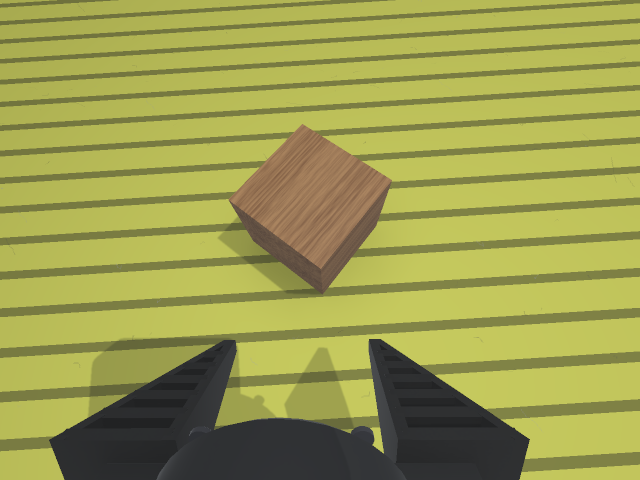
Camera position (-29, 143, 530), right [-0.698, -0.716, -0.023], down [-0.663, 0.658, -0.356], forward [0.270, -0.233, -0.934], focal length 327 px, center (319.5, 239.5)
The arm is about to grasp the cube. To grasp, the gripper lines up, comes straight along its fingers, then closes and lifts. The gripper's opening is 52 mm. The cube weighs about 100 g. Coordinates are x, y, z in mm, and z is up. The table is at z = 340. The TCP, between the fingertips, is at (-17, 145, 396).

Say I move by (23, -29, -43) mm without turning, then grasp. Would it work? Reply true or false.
false

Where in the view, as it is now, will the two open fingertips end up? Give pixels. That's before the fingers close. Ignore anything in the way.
(271, 280) and (364, 279)

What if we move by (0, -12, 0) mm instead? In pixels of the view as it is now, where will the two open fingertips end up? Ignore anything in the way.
(259, 323) and (388, 322)

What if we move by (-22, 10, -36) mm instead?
(268, 400) and (379, 400)
